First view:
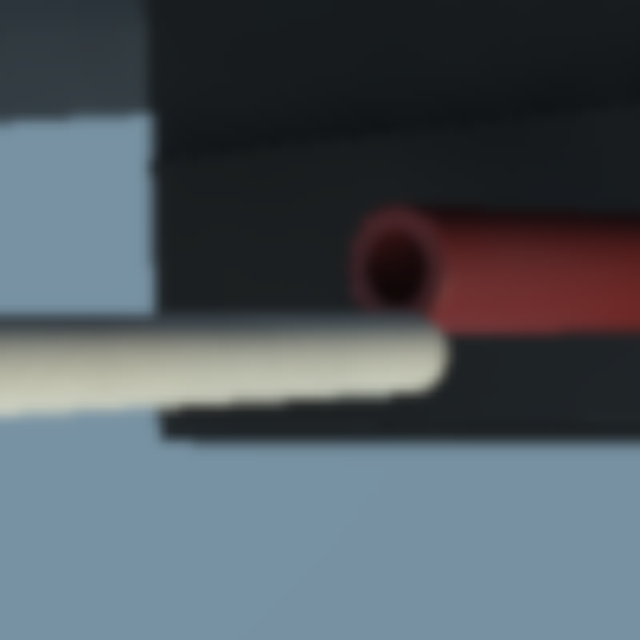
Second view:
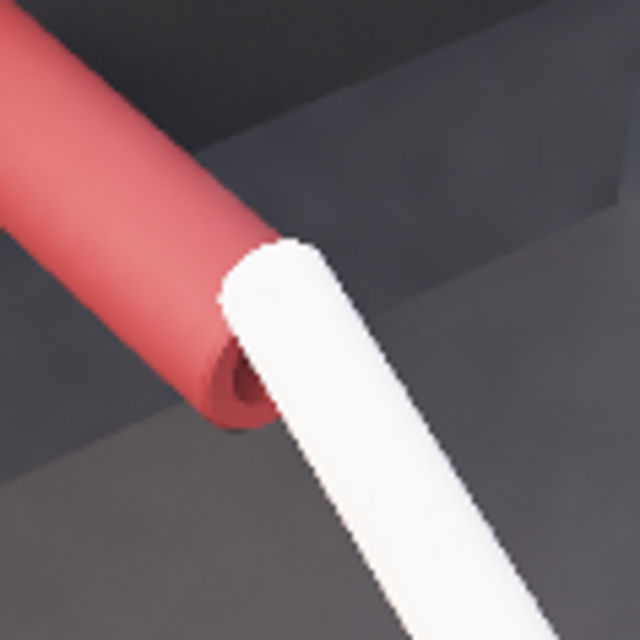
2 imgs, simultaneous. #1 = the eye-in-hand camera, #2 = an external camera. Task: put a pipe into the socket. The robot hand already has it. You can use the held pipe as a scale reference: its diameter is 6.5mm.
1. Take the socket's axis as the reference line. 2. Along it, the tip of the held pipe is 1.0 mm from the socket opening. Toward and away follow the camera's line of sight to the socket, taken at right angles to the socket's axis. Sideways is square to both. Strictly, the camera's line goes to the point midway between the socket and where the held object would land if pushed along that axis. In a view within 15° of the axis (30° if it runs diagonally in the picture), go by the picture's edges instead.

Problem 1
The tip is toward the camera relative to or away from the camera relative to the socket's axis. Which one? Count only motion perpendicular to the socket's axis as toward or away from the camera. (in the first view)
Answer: toward
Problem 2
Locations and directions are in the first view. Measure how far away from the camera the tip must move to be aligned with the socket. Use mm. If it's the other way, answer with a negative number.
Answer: 2
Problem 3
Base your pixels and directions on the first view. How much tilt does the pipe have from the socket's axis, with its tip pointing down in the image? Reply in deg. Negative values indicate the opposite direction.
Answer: 0
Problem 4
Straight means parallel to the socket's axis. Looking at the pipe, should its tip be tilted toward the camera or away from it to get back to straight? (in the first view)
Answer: toward
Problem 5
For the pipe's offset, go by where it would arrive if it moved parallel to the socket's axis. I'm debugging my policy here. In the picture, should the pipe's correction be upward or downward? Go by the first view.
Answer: Upward
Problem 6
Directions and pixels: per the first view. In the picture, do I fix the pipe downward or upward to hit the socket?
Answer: Fix it upward in the picture.
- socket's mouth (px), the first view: (396, 268)
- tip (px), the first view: (408, 351)
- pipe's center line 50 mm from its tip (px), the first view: (104, 360)
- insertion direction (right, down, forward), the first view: [0.78, 0.03, 0.62]
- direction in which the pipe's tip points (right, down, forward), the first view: [0.58, 0.05, 0.81]
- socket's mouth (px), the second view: (277, 357)
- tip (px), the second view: (273, 286)
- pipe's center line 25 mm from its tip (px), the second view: (445, 574)
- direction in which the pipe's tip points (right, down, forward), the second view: [-0.33, -0.66, 0.67]
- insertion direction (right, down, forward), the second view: [-0.58, -0.58, 0.57]
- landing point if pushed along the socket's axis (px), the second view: (262, 276)
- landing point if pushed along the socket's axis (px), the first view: (416, 351)
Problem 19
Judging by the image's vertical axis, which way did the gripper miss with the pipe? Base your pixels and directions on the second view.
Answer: Up
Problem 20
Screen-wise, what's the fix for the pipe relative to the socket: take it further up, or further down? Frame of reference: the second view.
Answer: Take it further down on the screen.
